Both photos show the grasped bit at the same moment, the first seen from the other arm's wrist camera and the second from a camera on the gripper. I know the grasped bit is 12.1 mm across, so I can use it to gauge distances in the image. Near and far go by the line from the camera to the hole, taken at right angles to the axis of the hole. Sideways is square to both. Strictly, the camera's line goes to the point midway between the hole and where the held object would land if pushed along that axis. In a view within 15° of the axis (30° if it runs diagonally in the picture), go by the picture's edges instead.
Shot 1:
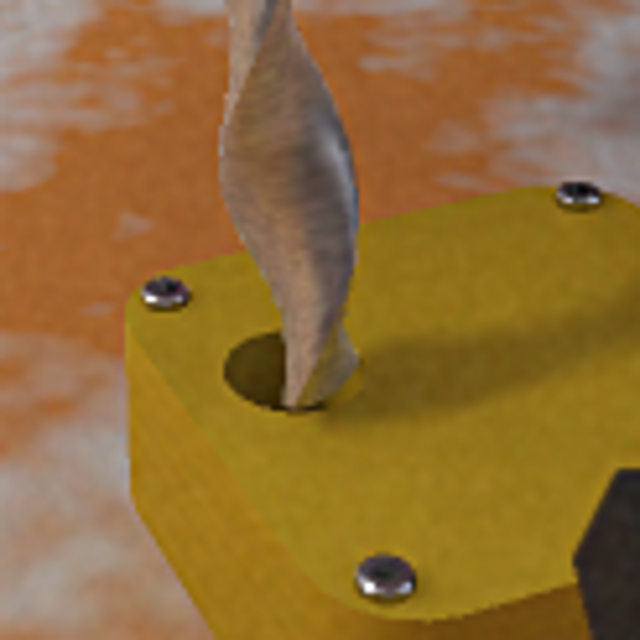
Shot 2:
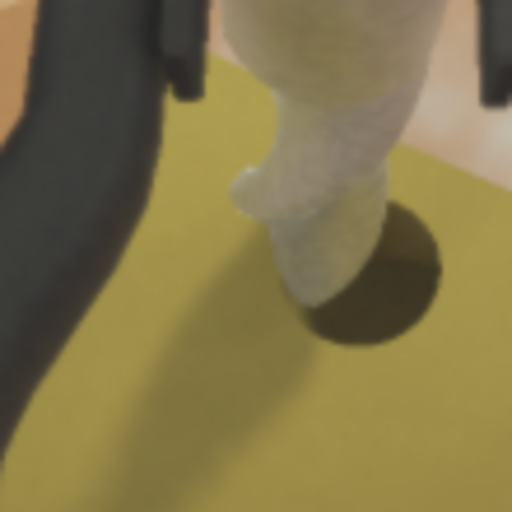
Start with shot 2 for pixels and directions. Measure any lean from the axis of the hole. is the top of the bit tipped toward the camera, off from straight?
yes
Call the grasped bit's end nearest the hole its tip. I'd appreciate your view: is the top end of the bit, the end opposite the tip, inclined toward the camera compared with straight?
Yes
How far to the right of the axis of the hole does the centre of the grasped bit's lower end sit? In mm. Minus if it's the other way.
-2.6
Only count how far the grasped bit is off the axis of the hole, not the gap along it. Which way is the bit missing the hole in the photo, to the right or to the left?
It's missing it to the left.
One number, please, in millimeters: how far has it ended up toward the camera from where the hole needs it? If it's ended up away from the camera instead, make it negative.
-4.3 mm
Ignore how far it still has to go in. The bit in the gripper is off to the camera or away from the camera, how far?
Away from the camera, 4.3 mm.
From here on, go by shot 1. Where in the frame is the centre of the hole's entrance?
(294, 370)
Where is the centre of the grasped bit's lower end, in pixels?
(320, 377)
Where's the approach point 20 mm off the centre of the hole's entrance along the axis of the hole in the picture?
(300, 189)
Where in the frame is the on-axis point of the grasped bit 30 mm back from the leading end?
(270, 74)
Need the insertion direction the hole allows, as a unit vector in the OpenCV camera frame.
[0.05, 0.84, 0.54]
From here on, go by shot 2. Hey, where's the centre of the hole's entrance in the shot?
(360, 270)
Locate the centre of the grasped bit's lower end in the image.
(303, 239)
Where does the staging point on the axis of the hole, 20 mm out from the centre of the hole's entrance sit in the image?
(317, 200)
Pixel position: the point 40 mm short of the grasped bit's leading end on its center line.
(325, 57)
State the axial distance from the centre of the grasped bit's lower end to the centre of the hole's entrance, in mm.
2.4 mm
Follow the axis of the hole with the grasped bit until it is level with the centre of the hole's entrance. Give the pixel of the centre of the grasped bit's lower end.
(309, 247)
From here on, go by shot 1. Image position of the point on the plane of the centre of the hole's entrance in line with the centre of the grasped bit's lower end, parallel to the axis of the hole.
(320, 397)
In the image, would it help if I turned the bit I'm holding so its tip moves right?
No
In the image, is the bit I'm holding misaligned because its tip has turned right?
Yes
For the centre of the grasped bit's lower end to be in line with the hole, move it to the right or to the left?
Left
